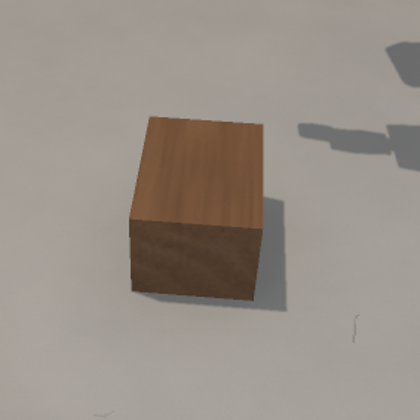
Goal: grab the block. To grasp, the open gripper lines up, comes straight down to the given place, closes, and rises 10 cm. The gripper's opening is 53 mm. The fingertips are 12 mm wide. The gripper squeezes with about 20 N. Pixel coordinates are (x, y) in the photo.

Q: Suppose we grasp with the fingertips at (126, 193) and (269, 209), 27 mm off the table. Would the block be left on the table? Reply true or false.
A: false
